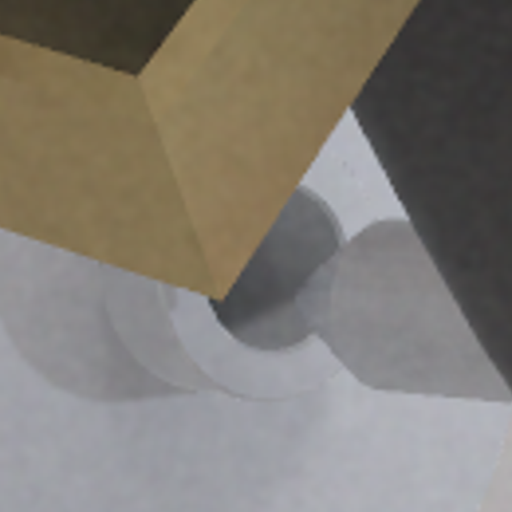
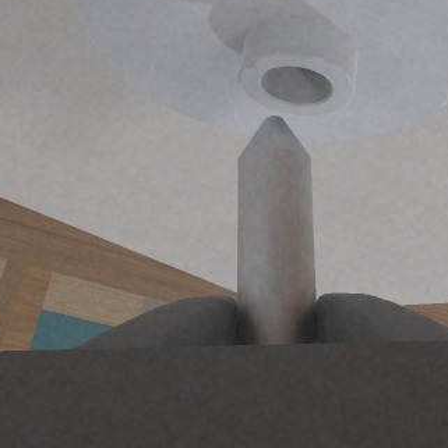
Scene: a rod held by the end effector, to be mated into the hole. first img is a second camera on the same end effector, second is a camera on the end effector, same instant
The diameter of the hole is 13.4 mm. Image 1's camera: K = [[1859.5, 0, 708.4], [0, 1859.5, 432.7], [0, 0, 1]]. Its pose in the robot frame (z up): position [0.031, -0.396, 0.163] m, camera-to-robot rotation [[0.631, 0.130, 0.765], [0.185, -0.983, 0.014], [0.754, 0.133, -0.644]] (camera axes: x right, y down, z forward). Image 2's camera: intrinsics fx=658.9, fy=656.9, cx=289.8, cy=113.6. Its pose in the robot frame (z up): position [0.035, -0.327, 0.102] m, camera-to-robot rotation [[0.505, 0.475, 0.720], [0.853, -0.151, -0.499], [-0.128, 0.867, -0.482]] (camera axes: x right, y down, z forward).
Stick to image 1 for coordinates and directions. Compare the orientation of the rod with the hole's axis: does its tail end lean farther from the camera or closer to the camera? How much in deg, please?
Farther, 11°
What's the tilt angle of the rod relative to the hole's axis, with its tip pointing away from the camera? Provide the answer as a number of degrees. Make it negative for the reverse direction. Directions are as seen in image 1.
-11
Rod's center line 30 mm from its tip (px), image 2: (276, 288)
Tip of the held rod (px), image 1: (309, 299)
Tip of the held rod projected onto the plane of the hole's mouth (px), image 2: (279, 83)
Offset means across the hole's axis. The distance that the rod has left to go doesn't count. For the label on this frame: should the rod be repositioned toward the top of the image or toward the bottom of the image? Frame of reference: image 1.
Top
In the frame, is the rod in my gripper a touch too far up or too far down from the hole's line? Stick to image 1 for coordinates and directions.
down
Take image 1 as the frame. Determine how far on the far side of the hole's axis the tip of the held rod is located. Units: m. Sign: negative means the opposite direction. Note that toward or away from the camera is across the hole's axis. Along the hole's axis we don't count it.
-0.002
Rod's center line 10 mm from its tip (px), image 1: (411, 306)
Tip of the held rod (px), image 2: (273, 119)
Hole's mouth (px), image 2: (295, 87)
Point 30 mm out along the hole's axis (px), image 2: (273, 240)
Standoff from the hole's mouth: 0.008 m
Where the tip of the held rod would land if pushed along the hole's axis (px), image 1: (251, 291)
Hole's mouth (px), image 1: (278, 268)
